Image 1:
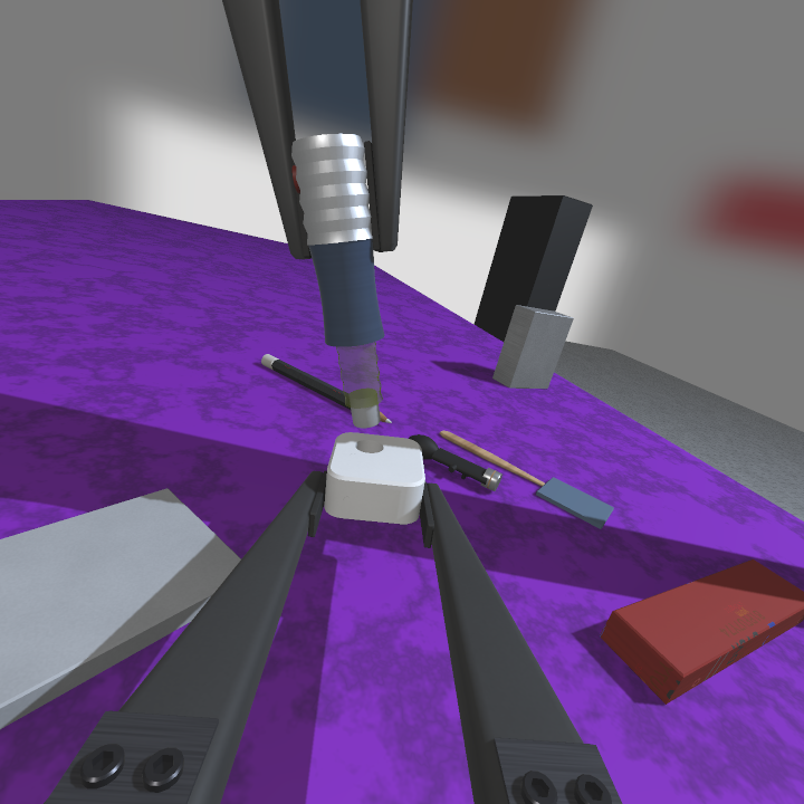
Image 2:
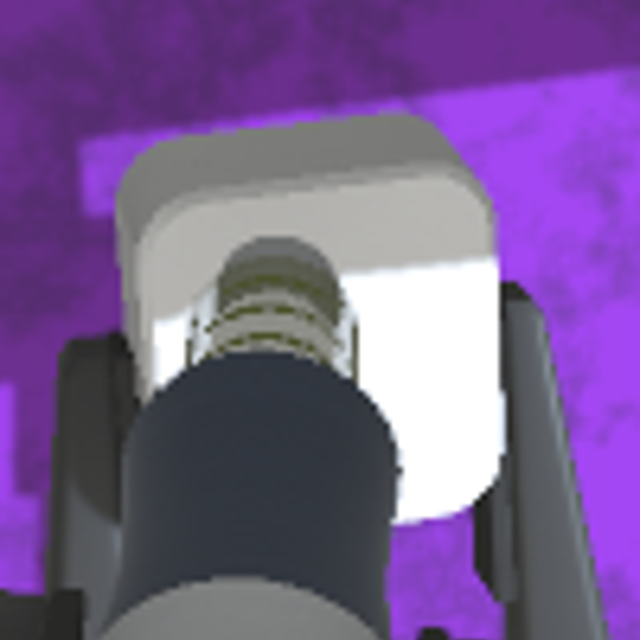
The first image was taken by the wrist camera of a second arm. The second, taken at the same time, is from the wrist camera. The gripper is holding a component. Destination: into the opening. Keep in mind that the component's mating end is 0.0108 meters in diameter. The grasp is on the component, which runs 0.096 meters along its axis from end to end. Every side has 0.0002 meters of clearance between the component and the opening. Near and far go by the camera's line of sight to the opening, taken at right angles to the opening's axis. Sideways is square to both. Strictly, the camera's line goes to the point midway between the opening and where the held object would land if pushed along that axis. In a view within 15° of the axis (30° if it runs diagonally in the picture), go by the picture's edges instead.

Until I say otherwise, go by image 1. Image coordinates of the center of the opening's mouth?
[369, 446]
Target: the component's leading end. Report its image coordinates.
[367, 422]
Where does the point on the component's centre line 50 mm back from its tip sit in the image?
[348, 293]
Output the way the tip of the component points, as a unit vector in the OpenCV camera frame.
[0.10, 0.92, 0.38]
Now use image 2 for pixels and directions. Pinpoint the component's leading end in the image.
[277, 287]
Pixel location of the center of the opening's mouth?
[285, 306]
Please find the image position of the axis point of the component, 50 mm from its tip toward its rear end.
[252, 587]
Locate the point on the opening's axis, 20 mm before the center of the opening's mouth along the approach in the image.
[330, 395]
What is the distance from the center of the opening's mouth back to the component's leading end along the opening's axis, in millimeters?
7.7 mm
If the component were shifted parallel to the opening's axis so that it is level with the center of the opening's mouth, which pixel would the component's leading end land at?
[262, 256]
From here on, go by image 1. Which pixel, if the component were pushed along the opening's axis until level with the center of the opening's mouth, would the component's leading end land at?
[365, 439]
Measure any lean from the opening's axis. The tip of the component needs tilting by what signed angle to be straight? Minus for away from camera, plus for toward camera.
+2°
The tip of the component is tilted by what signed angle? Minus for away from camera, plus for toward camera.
-2°
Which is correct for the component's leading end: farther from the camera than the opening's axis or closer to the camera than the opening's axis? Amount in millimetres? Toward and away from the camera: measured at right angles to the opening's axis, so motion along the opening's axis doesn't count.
Farther, 5.4 mm
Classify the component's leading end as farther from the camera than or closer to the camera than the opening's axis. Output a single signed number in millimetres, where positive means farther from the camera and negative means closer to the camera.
5.4
